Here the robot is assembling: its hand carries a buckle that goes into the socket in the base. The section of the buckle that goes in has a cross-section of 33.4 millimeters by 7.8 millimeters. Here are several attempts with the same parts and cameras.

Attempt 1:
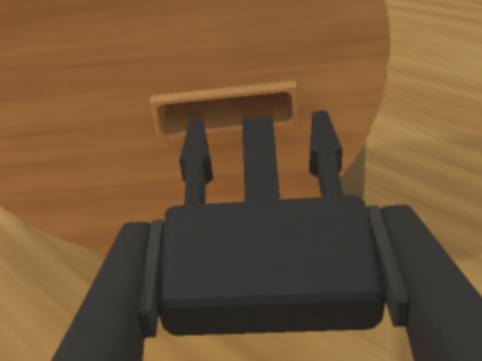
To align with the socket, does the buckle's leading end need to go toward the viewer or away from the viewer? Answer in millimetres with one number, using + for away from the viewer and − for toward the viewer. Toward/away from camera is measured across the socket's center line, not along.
8.7

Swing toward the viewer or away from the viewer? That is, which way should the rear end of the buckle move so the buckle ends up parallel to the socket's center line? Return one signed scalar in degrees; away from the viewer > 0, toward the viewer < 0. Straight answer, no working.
-9

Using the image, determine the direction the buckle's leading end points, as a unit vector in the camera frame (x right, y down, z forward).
[0.04, -0.71, 0.70]

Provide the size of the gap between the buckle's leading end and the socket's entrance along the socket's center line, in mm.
23.1 mm

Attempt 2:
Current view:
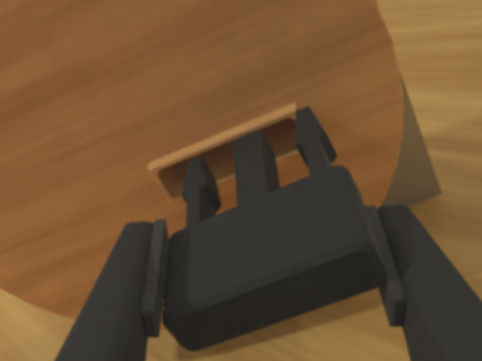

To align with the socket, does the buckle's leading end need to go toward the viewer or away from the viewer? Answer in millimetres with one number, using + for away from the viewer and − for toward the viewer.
3.9

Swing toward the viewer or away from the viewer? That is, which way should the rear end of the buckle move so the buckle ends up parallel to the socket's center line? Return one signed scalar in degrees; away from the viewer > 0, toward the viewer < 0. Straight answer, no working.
-1

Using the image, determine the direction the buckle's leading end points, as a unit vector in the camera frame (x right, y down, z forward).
[0.04, -0.58, 0.82]

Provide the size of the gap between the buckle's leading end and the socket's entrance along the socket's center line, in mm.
1.4 mm

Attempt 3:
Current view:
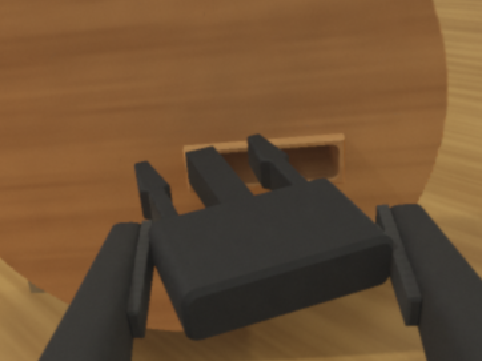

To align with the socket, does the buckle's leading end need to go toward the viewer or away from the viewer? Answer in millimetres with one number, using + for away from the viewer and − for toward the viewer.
4.0

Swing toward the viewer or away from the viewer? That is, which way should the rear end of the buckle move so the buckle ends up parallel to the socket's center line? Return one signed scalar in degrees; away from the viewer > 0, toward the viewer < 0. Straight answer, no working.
-2

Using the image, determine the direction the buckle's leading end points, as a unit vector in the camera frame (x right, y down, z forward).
[-0.29, -0.46, 0.84]

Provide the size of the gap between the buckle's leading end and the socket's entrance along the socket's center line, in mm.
5.6 mm

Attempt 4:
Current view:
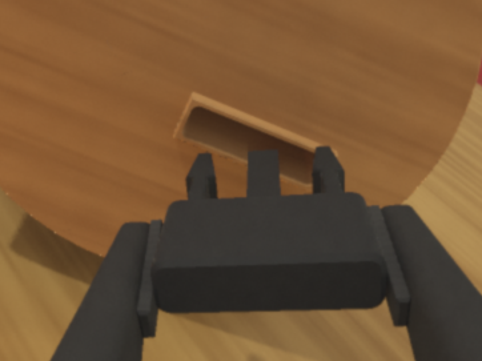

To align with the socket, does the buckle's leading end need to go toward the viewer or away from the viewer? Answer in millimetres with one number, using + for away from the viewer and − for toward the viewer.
-1.3

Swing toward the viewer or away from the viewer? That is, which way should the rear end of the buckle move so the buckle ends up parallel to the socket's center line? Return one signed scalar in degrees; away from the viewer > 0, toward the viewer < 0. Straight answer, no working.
8

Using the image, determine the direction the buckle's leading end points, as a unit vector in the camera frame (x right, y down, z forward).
[0.10, -0.43, 0.89]

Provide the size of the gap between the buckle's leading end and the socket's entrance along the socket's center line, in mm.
5.8 mm

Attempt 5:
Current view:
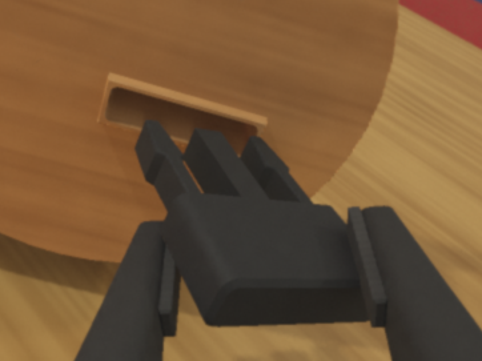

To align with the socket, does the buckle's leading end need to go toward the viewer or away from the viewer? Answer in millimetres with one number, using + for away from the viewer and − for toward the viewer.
-1.0

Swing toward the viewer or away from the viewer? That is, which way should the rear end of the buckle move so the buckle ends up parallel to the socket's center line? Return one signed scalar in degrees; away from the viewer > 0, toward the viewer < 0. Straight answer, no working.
-4

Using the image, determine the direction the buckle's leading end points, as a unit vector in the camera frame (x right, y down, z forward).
[-0.35, -0.61, 0.71]

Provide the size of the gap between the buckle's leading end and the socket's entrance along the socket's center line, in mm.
6.4 mm

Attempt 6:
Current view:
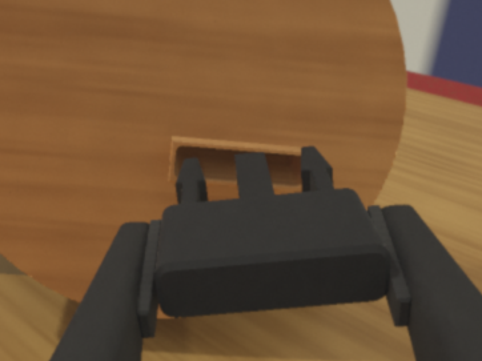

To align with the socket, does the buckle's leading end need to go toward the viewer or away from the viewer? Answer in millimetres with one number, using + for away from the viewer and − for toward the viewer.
7.1

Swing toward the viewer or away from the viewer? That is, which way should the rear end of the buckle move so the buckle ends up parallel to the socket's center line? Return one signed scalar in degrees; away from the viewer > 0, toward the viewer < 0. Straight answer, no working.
-1

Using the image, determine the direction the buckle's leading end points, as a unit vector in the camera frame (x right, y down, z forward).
[0.02, -0.41, 0.91]

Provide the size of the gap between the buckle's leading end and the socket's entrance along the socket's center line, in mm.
19.8 mm

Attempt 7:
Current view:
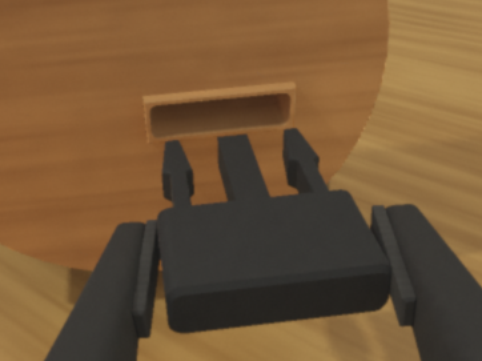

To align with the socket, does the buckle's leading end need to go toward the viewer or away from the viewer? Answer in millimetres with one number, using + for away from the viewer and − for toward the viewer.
-0.1

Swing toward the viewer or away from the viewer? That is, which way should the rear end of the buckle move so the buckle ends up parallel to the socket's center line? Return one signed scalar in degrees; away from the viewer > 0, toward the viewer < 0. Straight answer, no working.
0

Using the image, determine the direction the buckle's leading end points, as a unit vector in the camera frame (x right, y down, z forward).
[-0.10, -0.57, 0.82]

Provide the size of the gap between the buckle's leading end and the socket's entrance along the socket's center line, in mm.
15.8 mm

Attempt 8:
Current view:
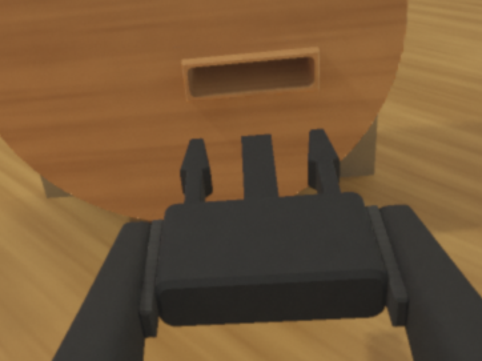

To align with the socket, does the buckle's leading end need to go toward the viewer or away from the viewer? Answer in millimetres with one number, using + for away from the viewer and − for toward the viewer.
0.0

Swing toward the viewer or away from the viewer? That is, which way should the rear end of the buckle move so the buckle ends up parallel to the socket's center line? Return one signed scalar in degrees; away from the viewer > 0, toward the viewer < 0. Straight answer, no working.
0

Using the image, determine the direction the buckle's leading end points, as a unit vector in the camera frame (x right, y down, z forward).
[0.05, -0.57, 0.82]

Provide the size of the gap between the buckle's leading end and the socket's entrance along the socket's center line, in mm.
38.1 mm
